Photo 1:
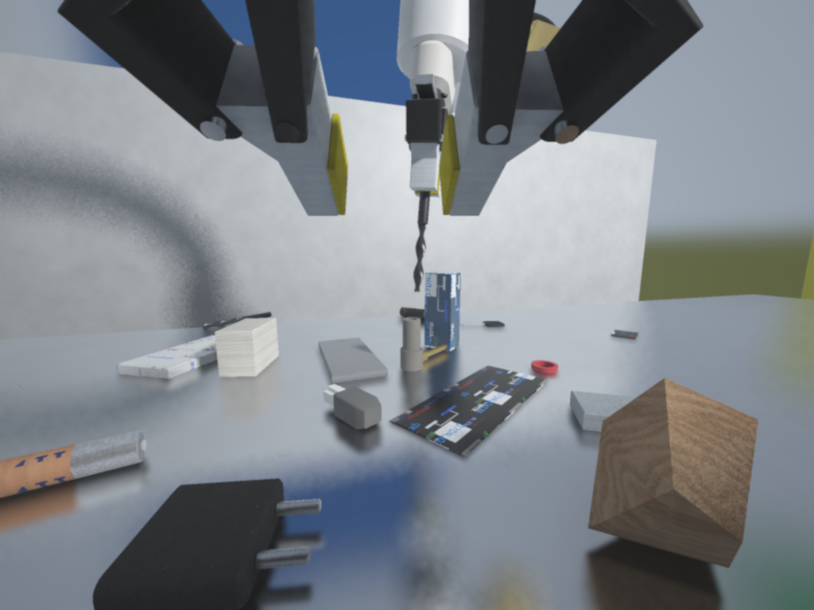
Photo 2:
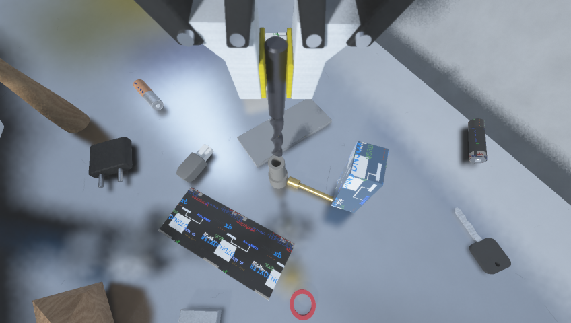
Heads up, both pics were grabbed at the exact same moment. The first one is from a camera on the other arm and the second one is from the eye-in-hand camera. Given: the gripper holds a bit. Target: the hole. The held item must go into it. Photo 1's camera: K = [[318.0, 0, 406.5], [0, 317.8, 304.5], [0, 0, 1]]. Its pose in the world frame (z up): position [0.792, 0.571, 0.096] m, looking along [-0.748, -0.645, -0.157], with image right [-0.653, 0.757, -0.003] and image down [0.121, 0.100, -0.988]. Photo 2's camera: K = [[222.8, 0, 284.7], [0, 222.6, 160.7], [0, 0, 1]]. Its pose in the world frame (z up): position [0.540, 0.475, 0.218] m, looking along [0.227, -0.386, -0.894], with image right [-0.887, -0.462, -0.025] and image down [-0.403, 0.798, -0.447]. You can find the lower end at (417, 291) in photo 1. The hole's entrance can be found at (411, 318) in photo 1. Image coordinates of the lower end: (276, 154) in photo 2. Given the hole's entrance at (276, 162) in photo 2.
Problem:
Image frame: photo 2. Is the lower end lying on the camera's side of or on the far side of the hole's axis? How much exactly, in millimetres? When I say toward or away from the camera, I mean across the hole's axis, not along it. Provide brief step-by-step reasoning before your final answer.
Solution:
Photo 2: lower end at (276, 154), hole at (276, 162)
Photo 1: lower end at (417, 291), hole at (411, 318)
Let g be the gap along the axis, d the offset away from photo 2's camera, and s the offset to the right in photo 2
s ≈ 1.4 mm
In photo 2 it looks 6.2 mm out along the axis: 0.45 g + 0.89 d - 0.01 s = 6.2
In photo 1 it looks 22.7 mm out along the axis: 0.98 g + 0.02 d + 0.2 s = 22.7
Solving: g = 23.0 mm, d = -4.6 mm
Answer: camera's side, 4.6 mm
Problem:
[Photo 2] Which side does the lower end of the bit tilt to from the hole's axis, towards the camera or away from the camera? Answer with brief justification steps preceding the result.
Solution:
If it were straight, the bit would be seen about 29° from end-on
It's seen about 24° from end-on
Its top leans 29 - 24 = 5° towards the camera, so its lower end points away from the camera
Answer: away
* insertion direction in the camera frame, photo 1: [0.00, 0.99, 0.16]
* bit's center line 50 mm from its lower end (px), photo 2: (276, 117)
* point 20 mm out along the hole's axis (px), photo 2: (274, 151)
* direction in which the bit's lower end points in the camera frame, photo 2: [-0.03, 0.38, 0.92]
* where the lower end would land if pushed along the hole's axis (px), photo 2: (278, 166)
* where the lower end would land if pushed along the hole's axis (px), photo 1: (416, 318)
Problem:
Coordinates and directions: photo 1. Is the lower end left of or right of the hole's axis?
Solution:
right
